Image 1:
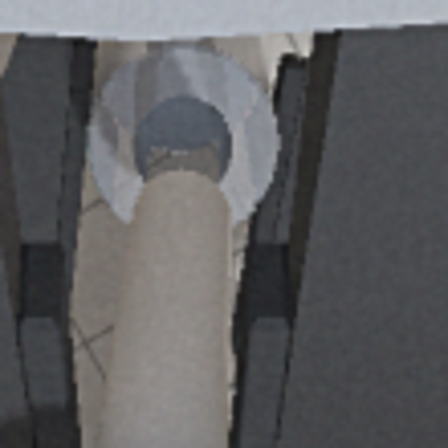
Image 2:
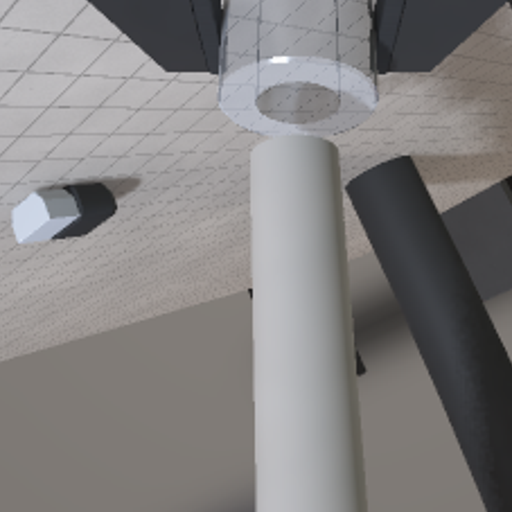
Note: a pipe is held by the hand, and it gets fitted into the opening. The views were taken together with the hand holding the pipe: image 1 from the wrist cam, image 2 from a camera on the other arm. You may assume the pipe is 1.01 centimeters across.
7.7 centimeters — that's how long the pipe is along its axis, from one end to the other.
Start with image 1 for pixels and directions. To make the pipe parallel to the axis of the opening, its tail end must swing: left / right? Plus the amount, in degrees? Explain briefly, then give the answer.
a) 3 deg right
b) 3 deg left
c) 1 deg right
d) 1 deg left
Tip at (181, 221)
30 mm back along its center line: (169, 365)
If it were straight, that would be at (186, 365)
The difference has a component of 17.3 px left
At about 11.91 px/mm, that's 17.3 / 11.91 = 1.5 mm
Its tail end leans asin(1.5 / 30) = 3° that way, so its tip points right
So: a
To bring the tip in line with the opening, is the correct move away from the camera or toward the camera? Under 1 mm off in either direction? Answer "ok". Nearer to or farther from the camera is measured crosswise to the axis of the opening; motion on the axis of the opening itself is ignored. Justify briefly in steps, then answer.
Image 1: tip at (181, 221), opening at (182, 149)
Image 2: tip at (294, 155), opening at (298, 103)
Let g be the gap along the axis, d the offset away from image 1's camera, and s the offset to the right in image 1
s ≈ -0.3 mm
In image 1 it looks 6.6 mm out along the axis: 0.33 g + 0.94 d = 6.6
In image 2 it looks 5.9 mm out along the axis: 0.87 g - 0.49 d + 0.1 s = 5.9
Solving: g = 9.0 mm, d = 3.9 mm
So: Toward
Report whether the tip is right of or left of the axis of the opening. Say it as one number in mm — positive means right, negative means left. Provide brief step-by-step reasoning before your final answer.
Tip at (181, 221), opening at (182, 149)
Gap along the axis ≈ 9.0 mm
Pushed straight in, it lands at (180, 186)
Its miss has a component of 3.2 px left
Scale that way ≈ 9.56 px/mm
Offset = 3.2 / 9.56 = 0.3 mm
So: -0.3
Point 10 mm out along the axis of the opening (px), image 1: (184, 186)
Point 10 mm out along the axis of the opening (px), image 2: (298, 177)
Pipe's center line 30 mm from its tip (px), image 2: (308, 439)
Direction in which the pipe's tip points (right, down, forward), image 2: [-0.05, -0.89, 0.45]
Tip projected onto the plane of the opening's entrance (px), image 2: (294, 87)
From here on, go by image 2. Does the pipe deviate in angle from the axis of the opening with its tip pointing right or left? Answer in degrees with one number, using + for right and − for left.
-3
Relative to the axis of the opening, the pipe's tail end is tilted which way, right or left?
Right
